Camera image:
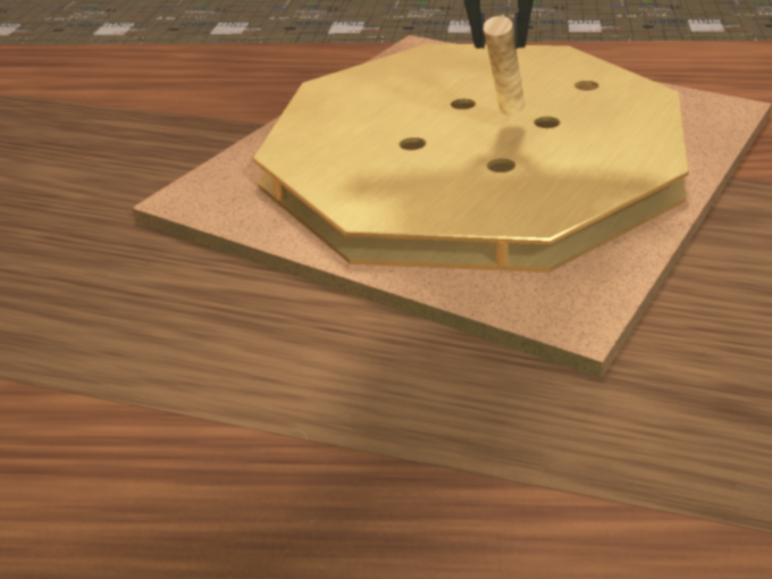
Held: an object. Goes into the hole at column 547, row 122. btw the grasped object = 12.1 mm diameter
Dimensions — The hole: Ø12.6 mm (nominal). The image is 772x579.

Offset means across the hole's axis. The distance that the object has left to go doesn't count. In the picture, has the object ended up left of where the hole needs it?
Yes
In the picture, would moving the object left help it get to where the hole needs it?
No
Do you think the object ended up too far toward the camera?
Yes
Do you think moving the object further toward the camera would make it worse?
Yes
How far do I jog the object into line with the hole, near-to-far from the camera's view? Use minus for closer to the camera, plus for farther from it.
+5.0 mm
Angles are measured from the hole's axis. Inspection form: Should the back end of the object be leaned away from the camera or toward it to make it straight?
The back end should be leaned 19° away from the camera.
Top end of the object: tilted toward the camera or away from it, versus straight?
Toward
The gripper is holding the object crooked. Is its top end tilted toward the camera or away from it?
toward
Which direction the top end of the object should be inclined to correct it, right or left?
It should be inclined to the right.
